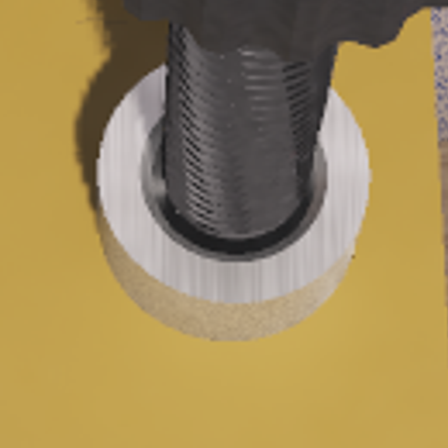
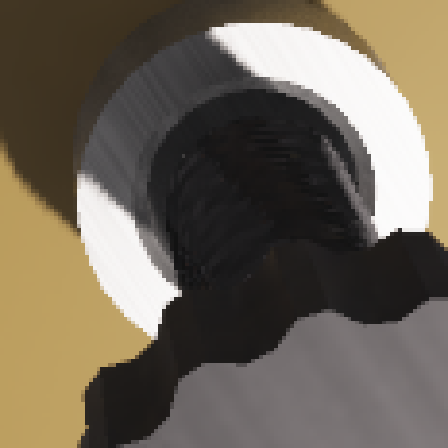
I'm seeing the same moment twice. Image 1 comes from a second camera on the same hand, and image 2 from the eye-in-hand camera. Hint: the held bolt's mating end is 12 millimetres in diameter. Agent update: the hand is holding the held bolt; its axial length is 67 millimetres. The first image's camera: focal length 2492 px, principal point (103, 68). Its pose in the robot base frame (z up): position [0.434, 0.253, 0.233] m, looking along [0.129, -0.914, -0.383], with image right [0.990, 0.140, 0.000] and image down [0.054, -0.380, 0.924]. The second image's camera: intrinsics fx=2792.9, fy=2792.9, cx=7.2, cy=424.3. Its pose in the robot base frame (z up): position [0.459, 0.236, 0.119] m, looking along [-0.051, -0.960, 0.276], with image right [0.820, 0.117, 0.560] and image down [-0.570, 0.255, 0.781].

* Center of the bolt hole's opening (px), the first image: (233, 172)
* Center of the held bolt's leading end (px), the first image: (235, 172)
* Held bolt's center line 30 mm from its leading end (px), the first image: (255, 21)
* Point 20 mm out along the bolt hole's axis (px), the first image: (247, 77)
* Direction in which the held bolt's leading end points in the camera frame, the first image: [0.00, 0.38, 0.92]
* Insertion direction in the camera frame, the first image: [0.00, 0.38, 0.92]
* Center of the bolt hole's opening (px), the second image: (253, 197)
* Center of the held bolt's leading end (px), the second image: (259, 206)
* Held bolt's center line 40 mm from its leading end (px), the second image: (330, 423)
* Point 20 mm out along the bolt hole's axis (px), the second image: (284, 290)
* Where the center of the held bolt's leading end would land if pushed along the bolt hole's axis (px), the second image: (257, 202)
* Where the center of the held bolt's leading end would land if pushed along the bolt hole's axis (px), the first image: (234, 177)
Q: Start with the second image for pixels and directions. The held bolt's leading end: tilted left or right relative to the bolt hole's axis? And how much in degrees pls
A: Right, 0.1°
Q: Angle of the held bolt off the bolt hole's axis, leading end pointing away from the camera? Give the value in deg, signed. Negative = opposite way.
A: -0.1
